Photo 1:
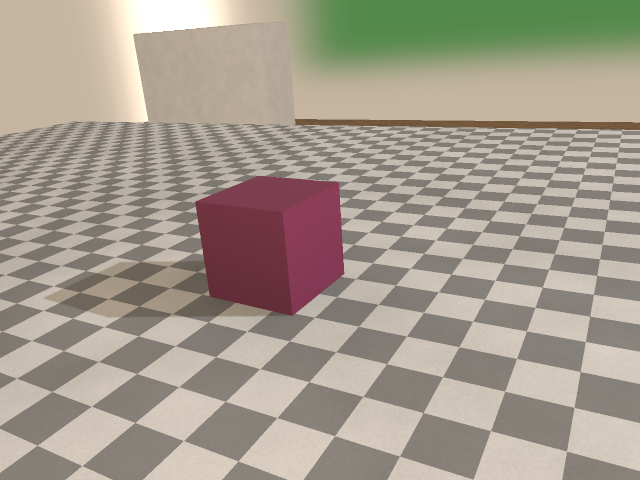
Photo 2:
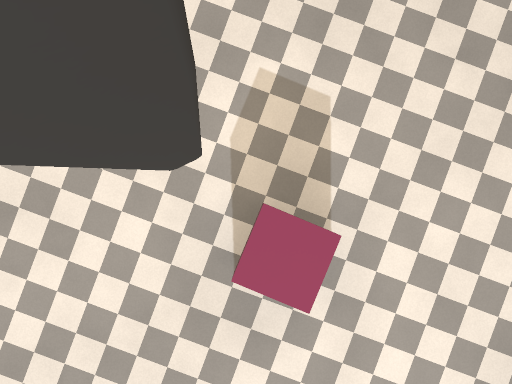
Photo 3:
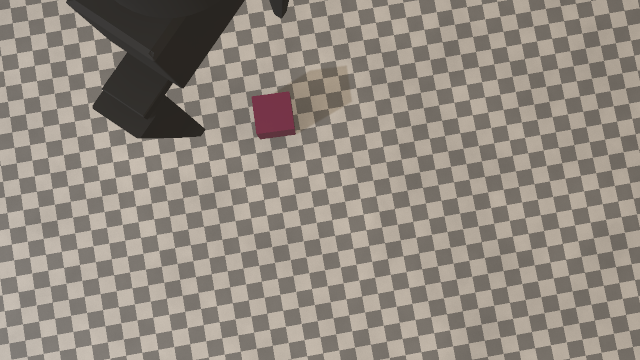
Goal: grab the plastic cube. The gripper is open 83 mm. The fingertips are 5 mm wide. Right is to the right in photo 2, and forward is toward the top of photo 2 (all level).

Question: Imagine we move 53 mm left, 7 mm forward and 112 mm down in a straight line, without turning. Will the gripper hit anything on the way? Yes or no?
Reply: No
